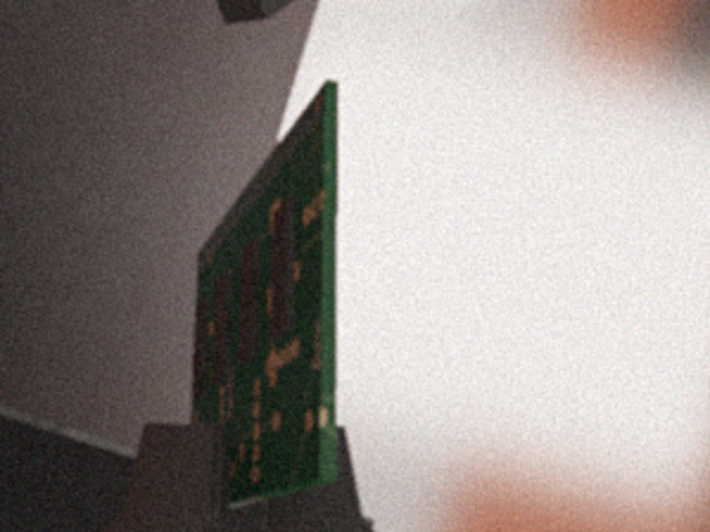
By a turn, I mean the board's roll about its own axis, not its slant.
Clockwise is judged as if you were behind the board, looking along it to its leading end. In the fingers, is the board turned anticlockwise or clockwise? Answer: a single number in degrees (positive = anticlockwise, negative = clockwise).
-20
